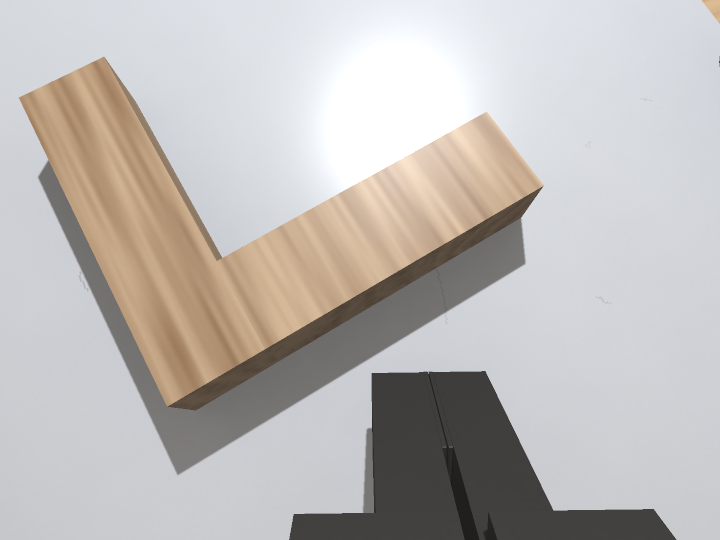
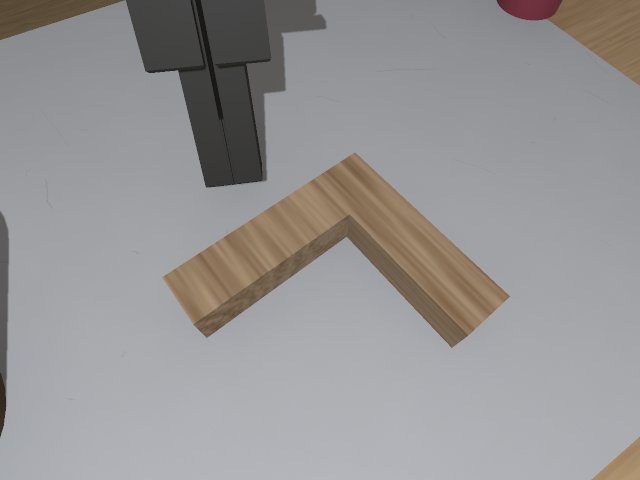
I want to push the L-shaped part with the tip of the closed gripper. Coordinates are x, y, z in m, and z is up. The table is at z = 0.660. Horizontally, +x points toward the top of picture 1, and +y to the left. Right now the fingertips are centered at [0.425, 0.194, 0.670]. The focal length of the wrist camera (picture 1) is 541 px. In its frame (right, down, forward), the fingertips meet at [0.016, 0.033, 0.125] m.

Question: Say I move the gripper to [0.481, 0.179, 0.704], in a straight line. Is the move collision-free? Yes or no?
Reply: Yes
